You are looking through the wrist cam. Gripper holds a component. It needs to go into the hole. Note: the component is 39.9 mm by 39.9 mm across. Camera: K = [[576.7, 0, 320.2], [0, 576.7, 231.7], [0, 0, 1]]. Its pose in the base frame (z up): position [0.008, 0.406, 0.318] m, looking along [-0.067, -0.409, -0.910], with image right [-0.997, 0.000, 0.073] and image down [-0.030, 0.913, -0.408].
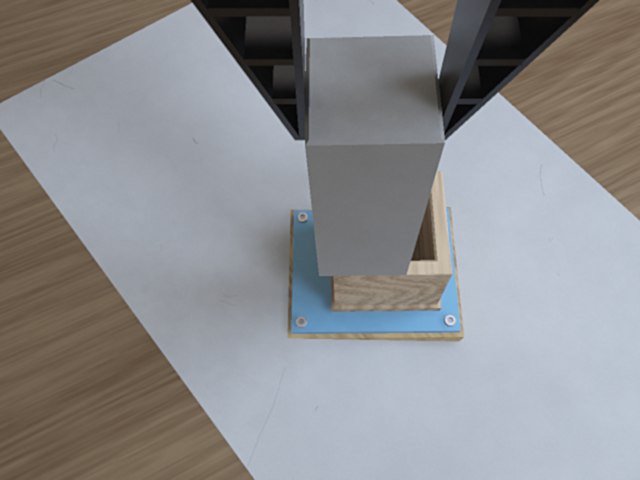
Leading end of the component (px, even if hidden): [361, 236]
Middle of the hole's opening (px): [389, 221]
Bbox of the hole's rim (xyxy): [347, 183, 435, 260]
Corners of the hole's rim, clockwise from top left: [347, 185], [428, 183], [435, 259], [348, 260]
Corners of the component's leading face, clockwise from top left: [321, 202], [398, 201], [403, 273], [321, 274]
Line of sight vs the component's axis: 24°
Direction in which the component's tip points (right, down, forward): [0.04, 0.41, 0.91]
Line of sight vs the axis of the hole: 26°
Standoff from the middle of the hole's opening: 0.0070 m
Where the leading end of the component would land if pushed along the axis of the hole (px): [361, 242]

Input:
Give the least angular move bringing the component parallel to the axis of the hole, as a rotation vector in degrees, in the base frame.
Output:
[0, 0, 0]

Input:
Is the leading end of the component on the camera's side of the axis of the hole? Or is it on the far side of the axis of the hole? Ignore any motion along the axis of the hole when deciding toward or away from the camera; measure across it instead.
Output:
Camera's side

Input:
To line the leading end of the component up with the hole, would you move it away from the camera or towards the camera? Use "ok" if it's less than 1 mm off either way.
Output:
Away

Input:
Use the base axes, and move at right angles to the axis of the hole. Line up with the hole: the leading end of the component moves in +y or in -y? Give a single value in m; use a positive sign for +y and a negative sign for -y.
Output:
-0.0112

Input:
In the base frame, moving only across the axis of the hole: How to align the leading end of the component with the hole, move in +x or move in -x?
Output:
-x

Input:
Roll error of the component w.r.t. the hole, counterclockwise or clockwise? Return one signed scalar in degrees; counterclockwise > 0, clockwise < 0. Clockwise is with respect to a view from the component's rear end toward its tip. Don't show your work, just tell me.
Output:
0

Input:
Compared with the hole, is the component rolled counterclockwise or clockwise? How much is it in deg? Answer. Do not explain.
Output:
0°

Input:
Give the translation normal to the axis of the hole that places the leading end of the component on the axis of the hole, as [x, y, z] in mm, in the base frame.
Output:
[-14.5, -11.2, 1.6]

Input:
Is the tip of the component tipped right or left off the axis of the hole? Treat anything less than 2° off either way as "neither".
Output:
neither

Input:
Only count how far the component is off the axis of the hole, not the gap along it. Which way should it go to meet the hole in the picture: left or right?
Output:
Right

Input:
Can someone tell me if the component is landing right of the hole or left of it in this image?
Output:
It's landing left of it.
